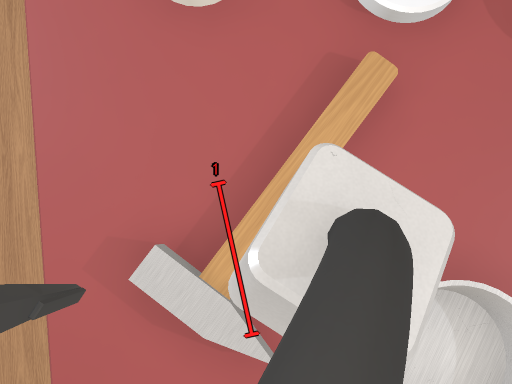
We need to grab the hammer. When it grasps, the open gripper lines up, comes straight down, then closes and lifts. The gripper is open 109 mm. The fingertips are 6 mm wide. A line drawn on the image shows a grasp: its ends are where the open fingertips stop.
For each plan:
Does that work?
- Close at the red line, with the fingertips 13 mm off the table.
No
